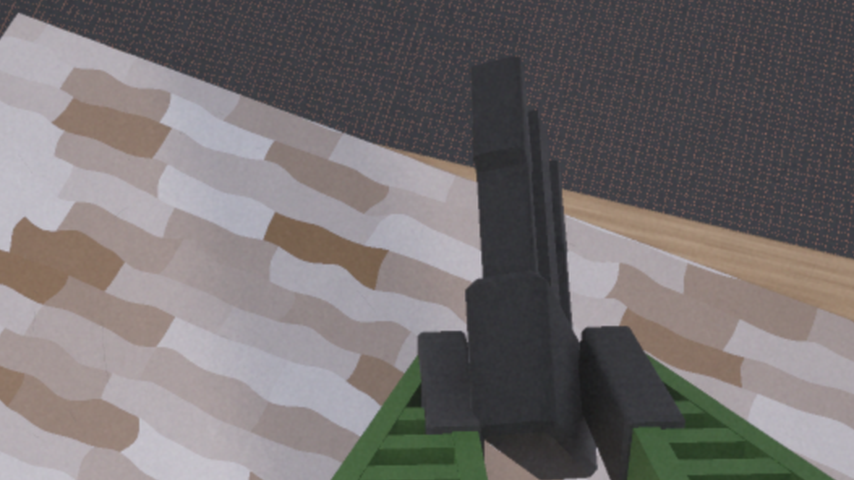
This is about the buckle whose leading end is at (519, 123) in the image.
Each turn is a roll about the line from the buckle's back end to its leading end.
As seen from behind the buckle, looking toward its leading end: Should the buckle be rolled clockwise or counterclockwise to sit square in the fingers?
clockwise

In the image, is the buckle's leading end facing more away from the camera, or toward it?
away

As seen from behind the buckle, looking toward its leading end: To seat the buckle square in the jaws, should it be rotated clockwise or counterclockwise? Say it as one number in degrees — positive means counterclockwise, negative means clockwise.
-18

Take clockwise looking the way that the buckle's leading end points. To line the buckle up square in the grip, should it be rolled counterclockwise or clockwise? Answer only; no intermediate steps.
clockwise
